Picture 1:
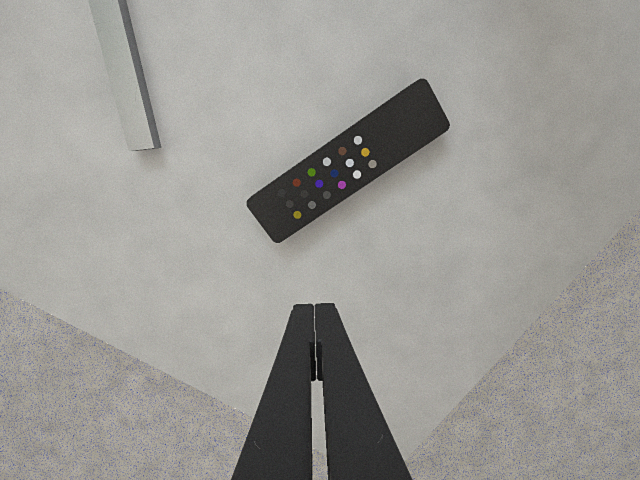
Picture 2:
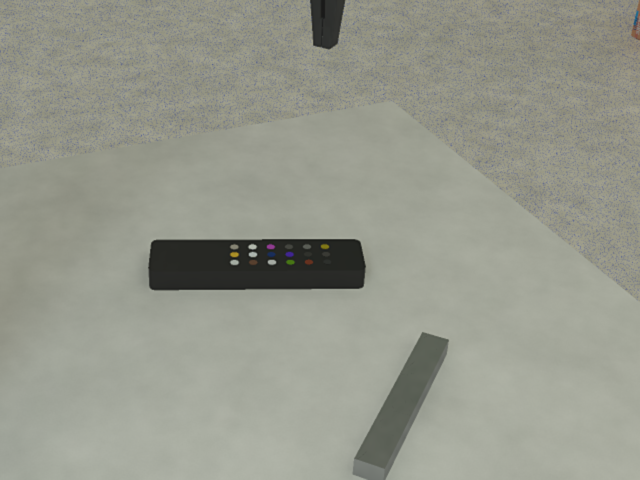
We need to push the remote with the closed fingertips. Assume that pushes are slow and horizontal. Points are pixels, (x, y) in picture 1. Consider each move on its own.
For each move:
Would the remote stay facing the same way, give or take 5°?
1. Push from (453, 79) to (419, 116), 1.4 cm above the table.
Yes
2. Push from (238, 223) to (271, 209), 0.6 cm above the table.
Yes
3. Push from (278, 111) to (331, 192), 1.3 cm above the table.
No
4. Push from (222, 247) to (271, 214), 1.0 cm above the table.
Yes
